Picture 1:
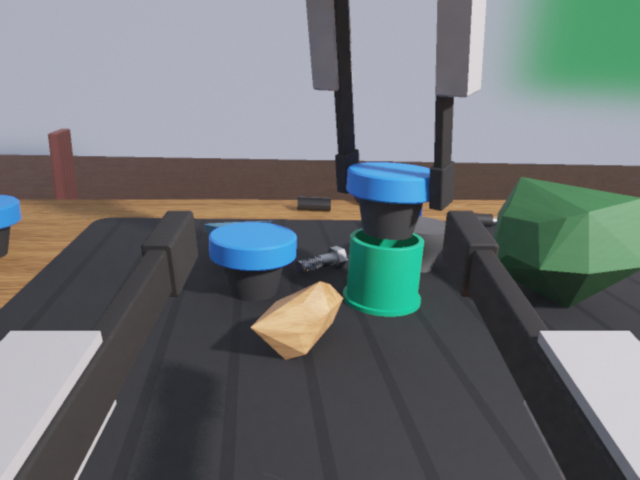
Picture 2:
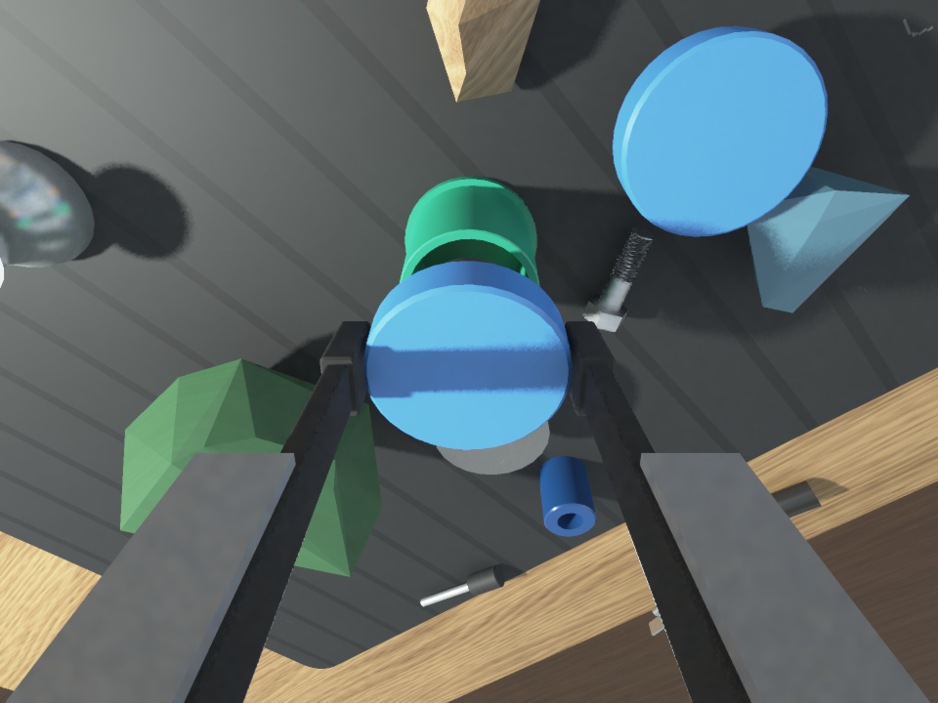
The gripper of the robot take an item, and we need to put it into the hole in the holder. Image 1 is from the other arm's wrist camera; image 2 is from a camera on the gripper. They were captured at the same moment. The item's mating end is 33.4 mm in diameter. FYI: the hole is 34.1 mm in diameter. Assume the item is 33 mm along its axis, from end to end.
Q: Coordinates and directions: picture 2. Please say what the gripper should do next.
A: It's lined up and straight, so guide it straight in.
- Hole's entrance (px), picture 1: (386, 237)
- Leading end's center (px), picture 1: (387, 232)
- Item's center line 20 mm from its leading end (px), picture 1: (391, 195)
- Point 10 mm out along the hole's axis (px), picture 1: (388, 219)
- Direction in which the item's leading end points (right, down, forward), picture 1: [-0.05, 0.95, 0.31]
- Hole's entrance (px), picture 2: (469, 296)
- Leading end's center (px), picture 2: (469, 301)
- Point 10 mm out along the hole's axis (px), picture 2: (468, 315)
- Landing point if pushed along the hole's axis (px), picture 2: (469, 296)
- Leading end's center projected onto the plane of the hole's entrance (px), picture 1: (387, 237)
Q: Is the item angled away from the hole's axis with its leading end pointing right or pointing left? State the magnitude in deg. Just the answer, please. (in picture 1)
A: 0°
